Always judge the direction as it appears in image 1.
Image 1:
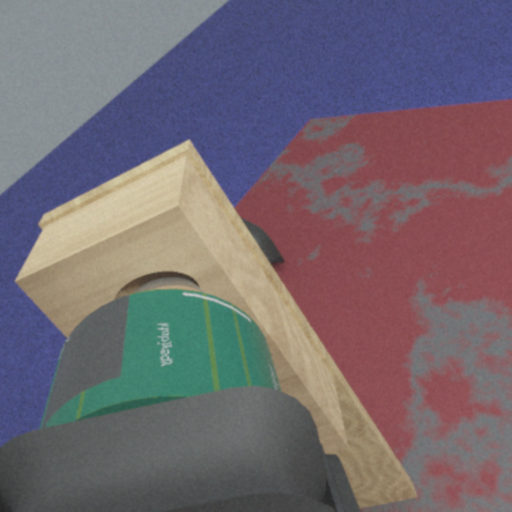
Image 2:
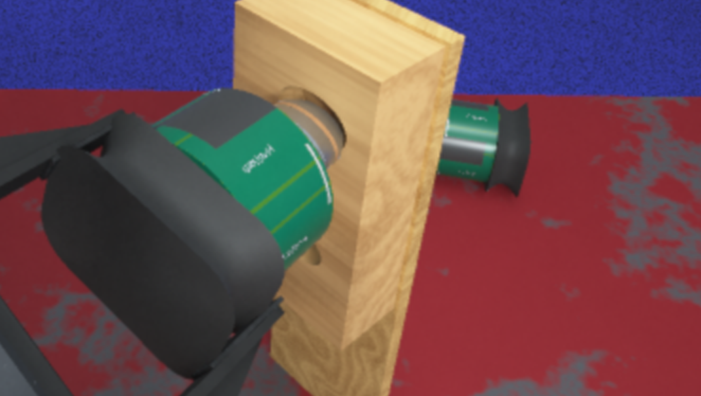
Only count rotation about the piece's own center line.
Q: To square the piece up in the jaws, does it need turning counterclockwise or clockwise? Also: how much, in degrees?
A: 15 degrees clockwise
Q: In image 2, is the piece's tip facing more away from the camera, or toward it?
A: away
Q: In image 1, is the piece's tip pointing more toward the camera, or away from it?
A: away
